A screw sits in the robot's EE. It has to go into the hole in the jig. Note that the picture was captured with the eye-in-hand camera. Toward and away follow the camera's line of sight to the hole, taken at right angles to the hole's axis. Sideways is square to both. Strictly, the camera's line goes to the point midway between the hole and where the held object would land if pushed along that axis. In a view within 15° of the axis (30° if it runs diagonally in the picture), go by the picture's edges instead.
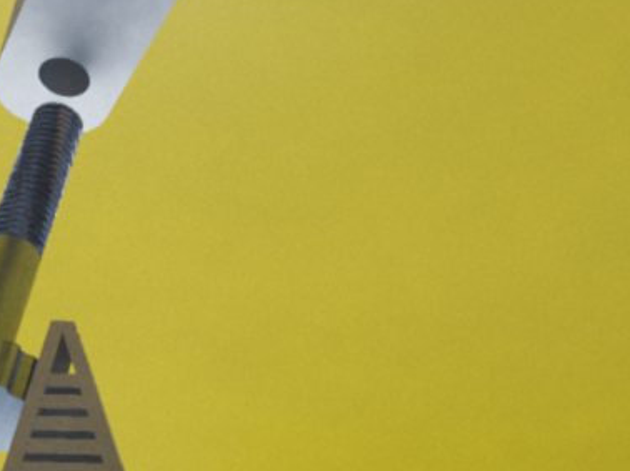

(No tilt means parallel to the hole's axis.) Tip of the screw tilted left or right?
Right
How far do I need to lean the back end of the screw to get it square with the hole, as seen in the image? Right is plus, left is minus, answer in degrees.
4.3°
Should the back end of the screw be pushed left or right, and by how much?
Right, 4.3°
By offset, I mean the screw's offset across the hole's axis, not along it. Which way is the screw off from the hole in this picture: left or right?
right
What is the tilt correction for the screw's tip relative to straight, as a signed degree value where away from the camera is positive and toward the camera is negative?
-2.4°
